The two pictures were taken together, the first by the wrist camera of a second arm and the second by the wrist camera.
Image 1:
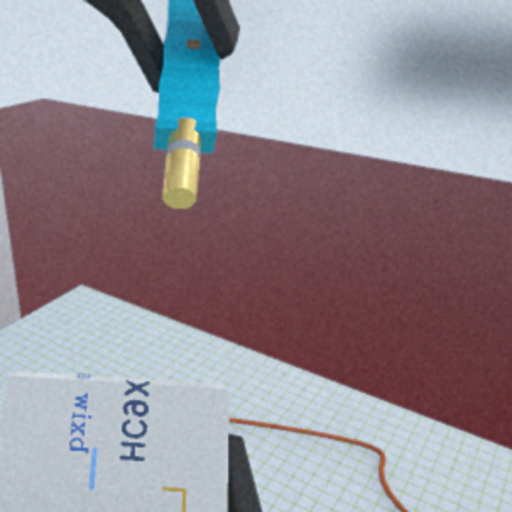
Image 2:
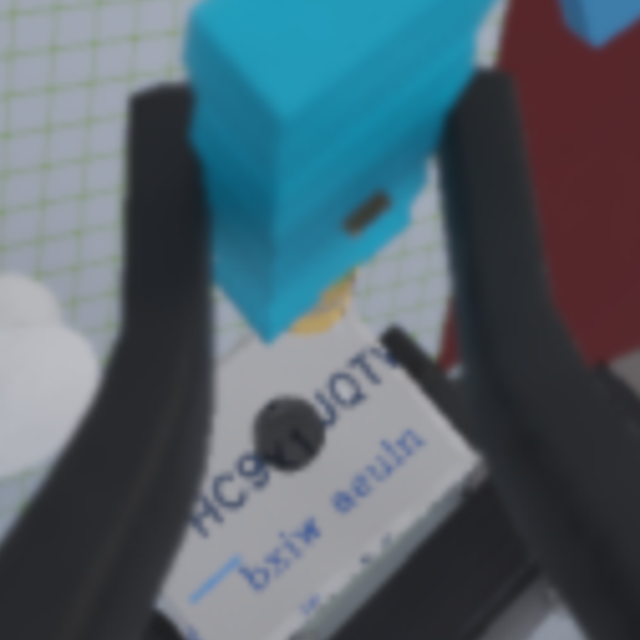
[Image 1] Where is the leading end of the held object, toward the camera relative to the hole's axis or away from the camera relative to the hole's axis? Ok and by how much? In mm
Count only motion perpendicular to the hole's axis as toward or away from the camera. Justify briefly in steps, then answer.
Tip at (179, 198), hole at (139, 404)
Gap along the axis ≈ 52.7 mm
Pushed straight in, it lands at (169, 410)
Its miss has a component of 5.2 px away from the camera
Scale that way ≈ 1.36 px/mm
Offset = 5.2 / 1.36 = 3.8 mm
Answer: Away, 3.8 mm

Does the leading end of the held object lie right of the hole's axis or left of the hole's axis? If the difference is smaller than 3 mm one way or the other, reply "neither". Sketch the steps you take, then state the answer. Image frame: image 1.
Tip at (179, 198), hole at (139, 404)
Gap along the axis ≈ 52.7 mm
Pushed straight in, it lands at (169, 410)
Its miss has a component of 30.5 px right
Scale that way ≈ 4.81 px/mm
Offset = 30.5 / 4.81 = 6.3 mm
Answer: Right

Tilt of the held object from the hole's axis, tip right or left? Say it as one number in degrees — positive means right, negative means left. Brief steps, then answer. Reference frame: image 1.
Tip at (179, 198)
50 mm back along its center line: (193, 34)
If it were straight, that would be at (186, 38)
The difference has a component of 6.6 px right
At about 3.8 px/mm, that's 6.6 / 3.8 = 1.7 mm
Its rear end leans asin(1.7 / 50) = 2° that way, so its tip points left
Answer: -2

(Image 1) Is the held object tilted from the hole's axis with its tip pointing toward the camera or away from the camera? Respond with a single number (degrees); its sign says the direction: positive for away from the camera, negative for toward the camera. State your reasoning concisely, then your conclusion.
Tip at (179, 198)
50 mm back along its center line: (193, 34)
If it were straight, that would be at (186, 38)
The difference has a component of 4.3 px toward the camera
At about 3.62 px/mm, that's 4.3 / 3.62 = 1.2 mm
Its rear end leans asin(1.2 / 50) = 1° that way, so its tip points away from the camera
Answer: 1
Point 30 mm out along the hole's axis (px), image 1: (147, 273)
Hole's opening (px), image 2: (288, 433)
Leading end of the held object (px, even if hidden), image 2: (304, 290)
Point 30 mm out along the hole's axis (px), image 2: (281, 402)
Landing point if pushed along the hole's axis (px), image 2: (310, 373)

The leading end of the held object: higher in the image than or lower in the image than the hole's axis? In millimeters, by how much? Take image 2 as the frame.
Higher, 6.9 mm

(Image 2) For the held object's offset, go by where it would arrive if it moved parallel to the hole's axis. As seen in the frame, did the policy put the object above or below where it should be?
Above
